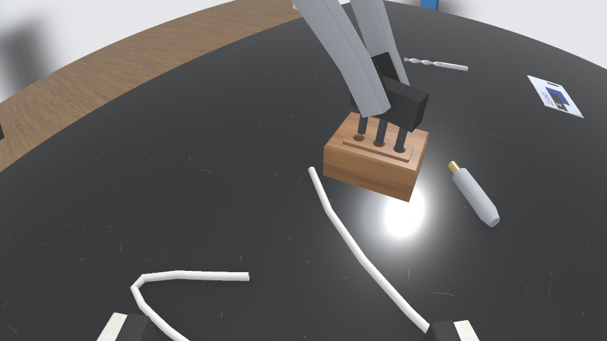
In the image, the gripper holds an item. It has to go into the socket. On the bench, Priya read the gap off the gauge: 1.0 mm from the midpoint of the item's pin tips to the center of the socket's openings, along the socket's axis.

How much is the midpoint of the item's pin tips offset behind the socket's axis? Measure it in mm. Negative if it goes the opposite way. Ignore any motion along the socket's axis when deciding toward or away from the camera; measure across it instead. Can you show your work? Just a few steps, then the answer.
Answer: Lower end at (379, 140), socket at (378, 143)
Gap along the axis ≈ 1.0 mm
Pushed straight in, it lands at (379, 142)
Its miss has a component of 1.1 px away from the viewer
Scale that way ≈ 1.02 px/mm
Offset = 1.1 / 1.02 = 1.1 mm
Final answer: 1.1
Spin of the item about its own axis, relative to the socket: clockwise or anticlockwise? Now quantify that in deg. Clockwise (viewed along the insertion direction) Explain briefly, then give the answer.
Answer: Across its lower end, its midline runs from (358, 130) to (401, 151)
Matched to the socket, that would run from (356, 133) to (403, 148)
So it's rolled about 12° clockwise
Final answer: clockwise, 12 degrees
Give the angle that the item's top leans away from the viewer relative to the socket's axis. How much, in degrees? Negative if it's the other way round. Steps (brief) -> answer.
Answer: If it were straight, the item would be seen about 56° from end-on
It's seen about 55° from end-on
Its top leans 56 - 55 = 1° toward the viewer, so its lower end points away from the viewer
Final answer: -1
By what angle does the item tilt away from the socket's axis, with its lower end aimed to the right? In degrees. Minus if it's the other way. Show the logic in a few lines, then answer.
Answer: Lower end at (379, 140)
30 mm back along its center line: (389, 93)
If it were straight, that would be at (386, 92)
The difference has a component of 3.4 px to the right
At about 1.96 px/mm, that's 3.4 / 1.96 = 1.7 mm
Its top leans asin(1.7 / 30) = 3° that way, so its lower end points to the left
Final answer: -3
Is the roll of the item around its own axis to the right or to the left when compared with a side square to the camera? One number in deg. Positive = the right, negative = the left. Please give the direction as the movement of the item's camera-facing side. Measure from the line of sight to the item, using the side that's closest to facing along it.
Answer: -22
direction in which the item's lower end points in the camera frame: [-0.03, 0.74, 0.67]
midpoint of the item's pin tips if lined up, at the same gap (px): (378, 141)
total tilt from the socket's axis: 3 degrees
